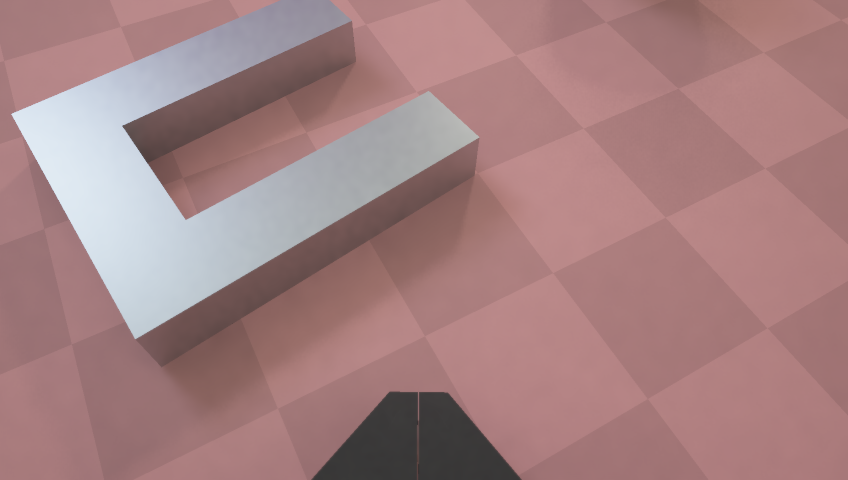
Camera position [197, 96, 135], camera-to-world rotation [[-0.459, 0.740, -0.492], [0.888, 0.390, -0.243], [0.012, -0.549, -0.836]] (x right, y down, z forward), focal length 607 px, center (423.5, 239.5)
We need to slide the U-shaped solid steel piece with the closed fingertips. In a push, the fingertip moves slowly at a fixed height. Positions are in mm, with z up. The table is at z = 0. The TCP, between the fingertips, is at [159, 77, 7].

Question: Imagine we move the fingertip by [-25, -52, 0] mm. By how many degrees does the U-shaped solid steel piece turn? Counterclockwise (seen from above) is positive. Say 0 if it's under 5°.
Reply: 0
